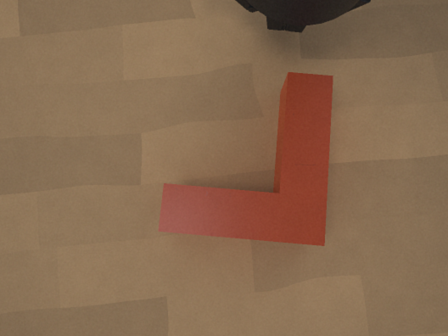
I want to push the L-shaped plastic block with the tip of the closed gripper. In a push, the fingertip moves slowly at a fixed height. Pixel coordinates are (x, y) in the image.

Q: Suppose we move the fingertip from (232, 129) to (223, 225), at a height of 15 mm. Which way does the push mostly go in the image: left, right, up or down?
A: down

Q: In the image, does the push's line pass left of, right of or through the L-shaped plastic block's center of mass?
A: Left of it

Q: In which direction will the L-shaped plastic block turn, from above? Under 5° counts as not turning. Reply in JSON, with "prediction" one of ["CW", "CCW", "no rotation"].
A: {"prediction": "CCW"}
